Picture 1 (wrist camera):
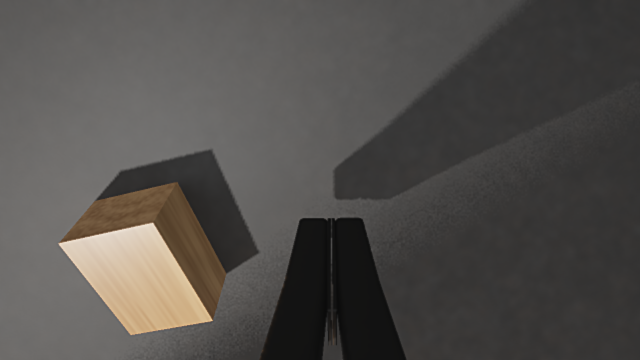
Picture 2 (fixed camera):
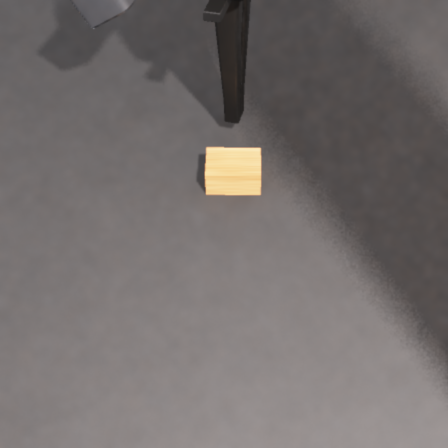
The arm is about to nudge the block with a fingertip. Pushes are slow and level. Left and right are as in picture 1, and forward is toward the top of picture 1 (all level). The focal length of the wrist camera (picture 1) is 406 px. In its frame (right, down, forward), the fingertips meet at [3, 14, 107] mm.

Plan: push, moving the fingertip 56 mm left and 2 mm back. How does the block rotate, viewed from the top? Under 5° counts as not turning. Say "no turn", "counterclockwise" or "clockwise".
counterclockwise
